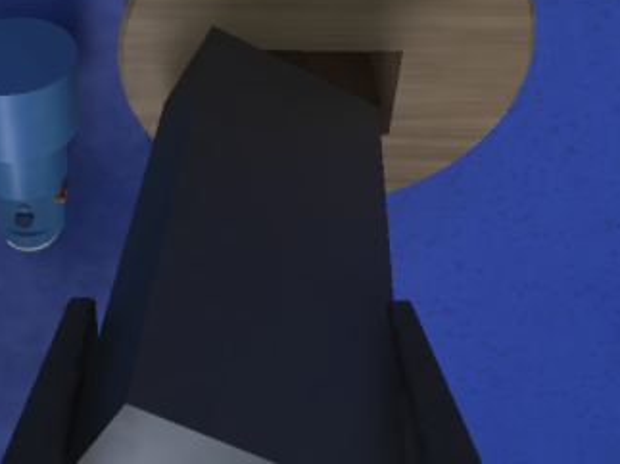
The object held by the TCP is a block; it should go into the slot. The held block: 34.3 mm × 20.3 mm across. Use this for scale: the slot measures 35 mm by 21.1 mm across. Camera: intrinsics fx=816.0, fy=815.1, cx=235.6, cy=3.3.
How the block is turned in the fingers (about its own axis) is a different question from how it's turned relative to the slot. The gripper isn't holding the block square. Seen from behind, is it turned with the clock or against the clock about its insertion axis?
It's turned with the clock.

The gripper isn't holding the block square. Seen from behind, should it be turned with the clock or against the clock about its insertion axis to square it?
It should be turned against the clock.

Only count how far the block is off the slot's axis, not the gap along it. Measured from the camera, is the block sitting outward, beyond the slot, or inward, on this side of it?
Inward

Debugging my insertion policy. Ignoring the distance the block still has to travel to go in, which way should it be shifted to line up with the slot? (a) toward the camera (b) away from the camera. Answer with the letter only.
b

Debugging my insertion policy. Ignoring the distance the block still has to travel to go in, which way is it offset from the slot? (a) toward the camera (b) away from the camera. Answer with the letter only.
a

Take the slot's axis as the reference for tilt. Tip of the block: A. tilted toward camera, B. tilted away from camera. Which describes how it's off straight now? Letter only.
B

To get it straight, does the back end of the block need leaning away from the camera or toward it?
Away from the camera

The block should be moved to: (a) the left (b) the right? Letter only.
b

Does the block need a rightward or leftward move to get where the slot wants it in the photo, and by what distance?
Rightward, 6.5 mm

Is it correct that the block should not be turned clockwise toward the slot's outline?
Yes

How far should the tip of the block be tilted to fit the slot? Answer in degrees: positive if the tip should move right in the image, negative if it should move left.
-6°

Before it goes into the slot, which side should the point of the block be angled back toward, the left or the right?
It should be angled back toward the left.

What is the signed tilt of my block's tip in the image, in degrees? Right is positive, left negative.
6°
